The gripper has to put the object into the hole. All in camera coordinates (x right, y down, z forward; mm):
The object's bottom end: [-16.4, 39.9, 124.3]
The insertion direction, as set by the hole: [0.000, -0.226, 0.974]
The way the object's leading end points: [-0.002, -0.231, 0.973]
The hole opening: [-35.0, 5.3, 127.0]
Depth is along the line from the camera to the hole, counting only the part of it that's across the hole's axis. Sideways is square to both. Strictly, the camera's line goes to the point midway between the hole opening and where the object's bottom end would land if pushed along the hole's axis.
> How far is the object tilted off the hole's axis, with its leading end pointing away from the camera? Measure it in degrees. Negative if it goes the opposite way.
0
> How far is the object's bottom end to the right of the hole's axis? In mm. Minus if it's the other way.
+32
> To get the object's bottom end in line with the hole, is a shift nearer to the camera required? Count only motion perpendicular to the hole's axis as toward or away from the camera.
Yes
